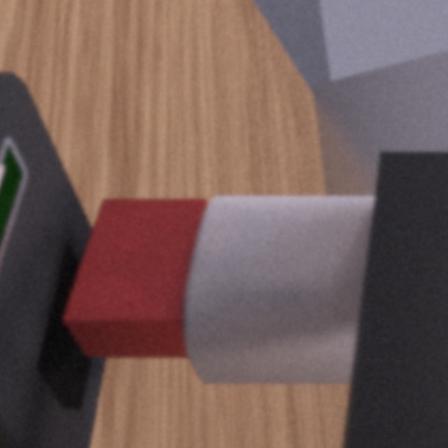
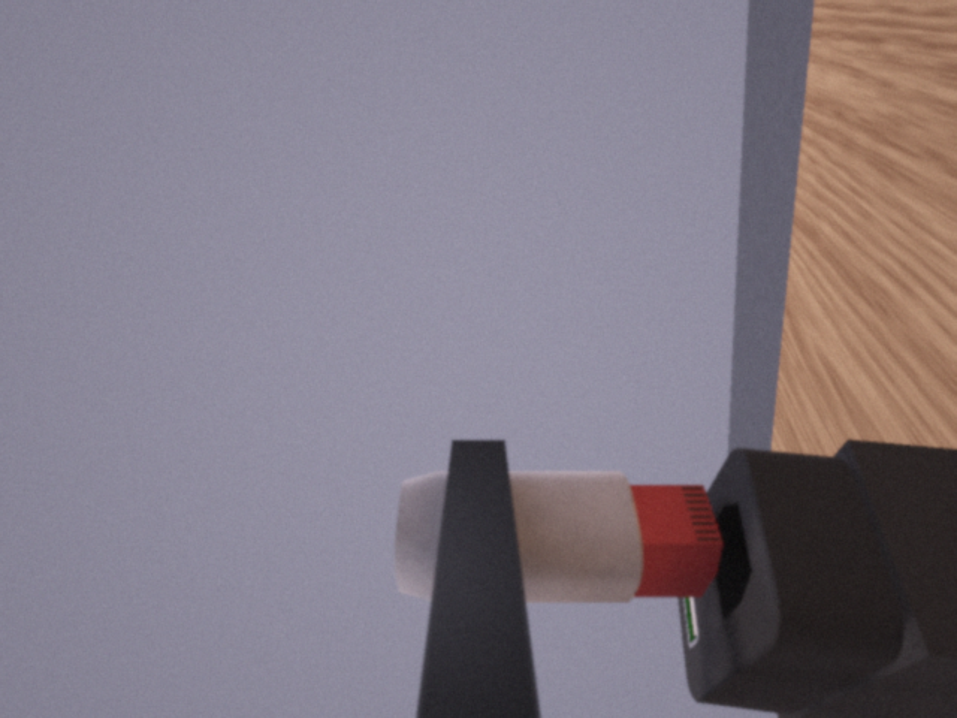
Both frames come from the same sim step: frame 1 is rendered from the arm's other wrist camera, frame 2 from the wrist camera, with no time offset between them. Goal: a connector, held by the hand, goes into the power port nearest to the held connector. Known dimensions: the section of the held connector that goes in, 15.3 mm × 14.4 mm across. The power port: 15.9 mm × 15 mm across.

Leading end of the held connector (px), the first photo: (100, 287)
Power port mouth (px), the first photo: (72, 334)
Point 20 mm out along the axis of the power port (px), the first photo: (244, 314)
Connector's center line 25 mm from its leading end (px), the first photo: (309, 287)
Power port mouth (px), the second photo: (729, 555)
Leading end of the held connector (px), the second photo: (701, 535)
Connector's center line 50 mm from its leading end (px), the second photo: (407, 535)
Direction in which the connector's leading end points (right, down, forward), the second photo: [1.00, 0.00, 0.00]
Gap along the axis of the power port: 3.1 mm
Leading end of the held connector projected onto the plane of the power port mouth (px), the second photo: (720, 537)
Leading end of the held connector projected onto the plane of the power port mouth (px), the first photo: (73, 290)
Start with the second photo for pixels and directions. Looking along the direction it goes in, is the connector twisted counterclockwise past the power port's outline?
Yes.
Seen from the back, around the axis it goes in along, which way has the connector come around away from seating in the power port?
Counterclockwise
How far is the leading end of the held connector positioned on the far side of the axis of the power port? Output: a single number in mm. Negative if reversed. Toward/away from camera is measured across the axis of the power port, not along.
4.2
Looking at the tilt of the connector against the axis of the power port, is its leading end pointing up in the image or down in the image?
Up
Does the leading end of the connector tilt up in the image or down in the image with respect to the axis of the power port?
Up
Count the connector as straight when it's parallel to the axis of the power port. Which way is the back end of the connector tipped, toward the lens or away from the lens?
Toward the lens
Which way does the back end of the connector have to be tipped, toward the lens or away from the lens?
Away from the lens
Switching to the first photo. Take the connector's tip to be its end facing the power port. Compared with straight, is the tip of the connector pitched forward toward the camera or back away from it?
The tip is pitched back away from the camera.
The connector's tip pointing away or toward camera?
away
